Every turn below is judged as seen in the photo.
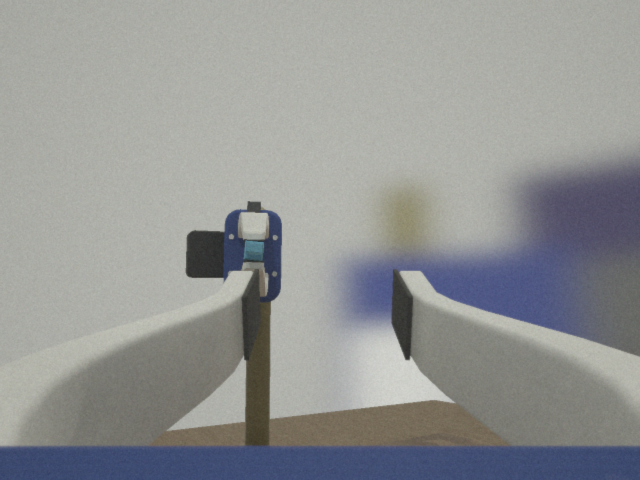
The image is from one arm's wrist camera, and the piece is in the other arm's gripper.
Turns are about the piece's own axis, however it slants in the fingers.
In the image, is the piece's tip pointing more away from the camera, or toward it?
Toward

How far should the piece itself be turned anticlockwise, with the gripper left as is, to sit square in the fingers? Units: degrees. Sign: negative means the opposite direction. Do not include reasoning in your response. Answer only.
+4
